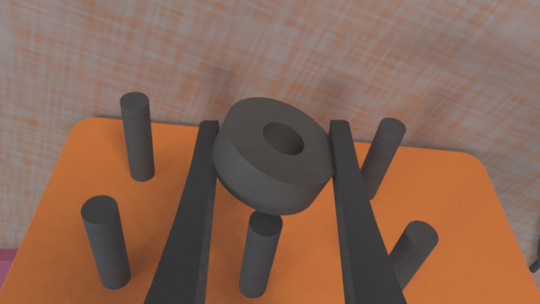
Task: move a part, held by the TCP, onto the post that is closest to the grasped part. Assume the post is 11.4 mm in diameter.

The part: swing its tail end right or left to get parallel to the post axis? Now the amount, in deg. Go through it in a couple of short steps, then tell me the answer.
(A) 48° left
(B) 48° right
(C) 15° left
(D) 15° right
Leading end at [265, 169]
10 mm back along its center line: [279, 145]
If it were straight, that would be at [269, 144]
The difference has a component of 9.6 px right
At about 3.66 px/mm, that's 9.6 / 3.66 = 2.6 mm
Its tail end leans asin(2.6 / 10) = 15° that way, so its leading end points left
Answer: C

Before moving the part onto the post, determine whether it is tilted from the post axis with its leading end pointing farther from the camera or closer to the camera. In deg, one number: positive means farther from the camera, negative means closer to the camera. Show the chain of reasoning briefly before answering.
Leading end at [265, 169]
10 mm back along its center line: [279, 145]
If it were straight, that would be at [269, 144]
The difference has a component of 2.5 px farther from the camera
At about 2.58 px/mm, that's 2.5 / 2.58 = 1.0 mm
Its tail end leans asin(1.0 / 10) = 6° that way, so its leading end points closer to the camera
Answer: -6

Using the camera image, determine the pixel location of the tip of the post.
[266, 222]

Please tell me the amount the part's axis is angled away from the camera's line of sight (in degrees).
49°

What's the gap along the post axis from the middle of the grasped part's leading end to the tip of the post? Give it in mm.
26.1 mm

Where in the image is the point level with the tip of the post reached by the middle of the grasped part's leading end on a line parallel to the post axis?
[255, 221]

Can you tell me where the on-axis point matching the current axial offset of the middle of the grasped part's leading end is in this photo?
[277, 170]
